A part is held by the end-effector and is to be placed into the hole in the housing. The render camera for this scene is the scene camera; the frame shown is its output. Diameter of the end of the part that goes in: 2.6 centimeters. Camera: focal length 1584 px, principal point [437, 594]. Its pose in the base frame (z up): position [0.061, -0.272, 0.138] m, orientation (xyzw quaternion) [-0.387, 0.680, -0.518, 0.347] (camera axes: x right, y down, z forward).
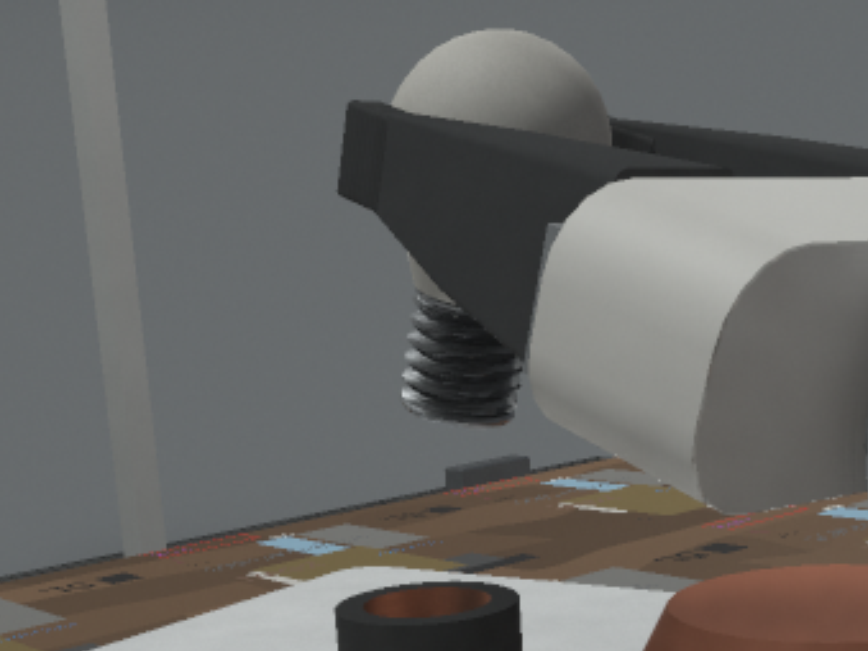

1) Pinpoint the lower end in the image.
[457, 409]

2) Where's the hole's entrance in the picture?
[426, 602]

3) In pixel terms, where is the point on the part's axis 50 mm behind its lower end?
[493, 175]

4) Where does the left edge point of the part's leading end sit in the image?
[403, 402]

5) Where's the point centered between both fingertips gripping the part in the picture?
[466, 149]

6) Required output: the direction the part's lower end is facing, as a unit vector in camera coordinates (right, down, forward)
[-0.14, 0.89, 0.43]

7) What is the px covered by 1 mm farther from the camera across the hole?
1.1

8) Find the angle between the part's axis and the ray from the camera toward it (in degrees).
71 degrees

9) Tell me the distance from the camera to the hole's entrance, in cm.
33.7 cm

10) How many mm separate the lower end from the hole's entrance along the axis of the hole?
39.0 mm

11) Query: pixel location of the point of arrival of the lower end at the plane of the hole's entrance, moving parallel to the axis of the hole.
[469, 585]

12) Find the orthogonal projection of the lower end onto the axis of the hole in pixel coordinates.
[413, 419]

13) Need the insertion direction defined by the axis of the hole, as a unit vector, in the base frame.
[0.00, 0.00, -1.00]

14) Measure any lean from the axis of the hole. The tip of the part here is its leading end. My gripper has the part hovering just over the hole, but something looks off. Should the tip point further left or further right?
Further right.

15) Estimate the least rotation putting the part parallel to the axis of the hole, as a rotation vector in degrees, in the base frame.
[-5, 17, 0]

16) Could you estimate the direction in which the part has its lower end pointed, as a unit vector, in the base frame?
[0.29, 0.09, -0.95]

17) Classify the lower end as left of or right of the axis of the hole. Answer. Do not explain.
Right

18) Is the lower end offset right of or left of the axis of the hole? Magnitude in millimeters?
Right, 9.4 mm

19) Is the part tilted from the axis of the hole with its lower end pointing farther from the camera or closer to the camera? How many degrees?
Farther, 13 degrees

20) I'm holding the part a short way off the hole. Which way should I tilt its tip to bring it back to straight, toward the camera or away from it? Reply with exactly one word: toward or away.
toward

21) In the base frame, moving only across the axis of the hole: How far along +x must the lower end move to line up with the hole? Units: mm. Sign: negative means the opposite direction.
-7.4

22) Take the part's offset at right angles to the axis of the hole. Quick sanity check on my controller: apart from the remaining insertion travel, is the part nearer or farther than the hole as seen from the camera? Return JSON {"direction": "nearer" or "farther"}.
{"direction": "farther"}

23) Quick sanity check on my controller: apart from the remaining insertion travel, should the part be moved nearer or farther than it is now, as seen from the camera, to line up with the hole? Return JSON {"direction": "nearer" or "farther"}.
{"direction": "nearer"}

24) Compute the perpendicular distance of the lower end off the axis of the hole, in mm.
16.1 mm
